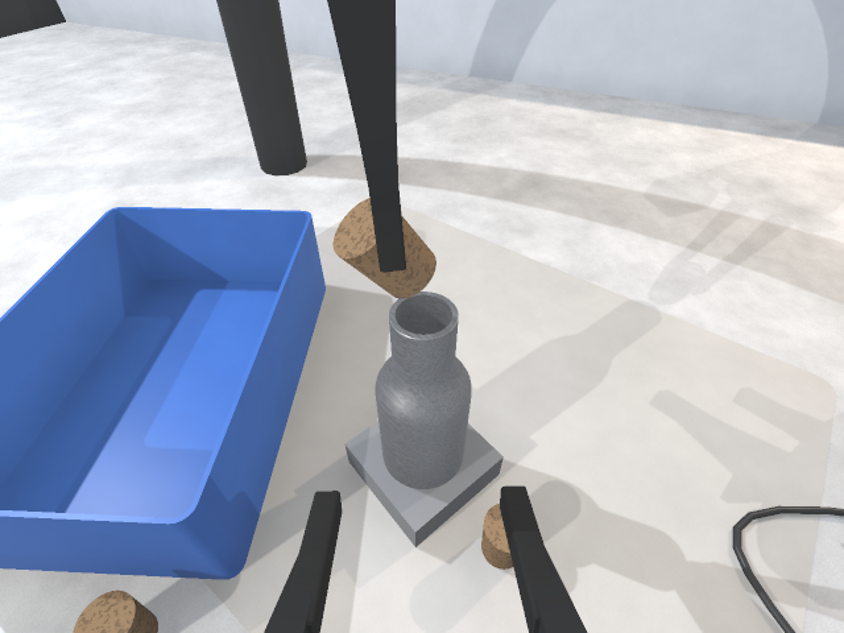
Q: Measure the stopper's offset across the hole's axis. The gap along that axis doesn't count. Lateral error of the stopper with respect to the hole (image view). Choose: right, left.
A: Left
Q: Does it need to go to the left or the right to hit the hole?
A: right
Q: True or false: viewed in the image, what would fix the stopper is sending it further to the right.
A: True
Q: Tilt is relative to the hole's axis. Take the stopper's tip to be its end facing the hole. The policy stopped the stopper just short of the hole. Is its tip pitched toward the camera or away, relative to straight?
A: Its tip is pitched away from the camera.
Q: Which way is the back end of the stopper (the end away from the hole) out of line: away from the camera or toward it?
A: Toward it
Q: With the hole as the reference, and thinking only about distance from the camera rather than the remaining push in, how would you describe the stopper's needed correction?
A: Further from the camera
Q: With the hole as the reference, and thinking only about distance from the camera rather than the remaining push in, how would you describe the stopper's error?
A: Closer to the camera than the target
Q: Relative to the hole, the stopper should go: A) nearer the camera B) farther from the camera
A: B
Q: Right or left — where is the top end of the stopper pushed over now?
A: It is pushed over to the left.
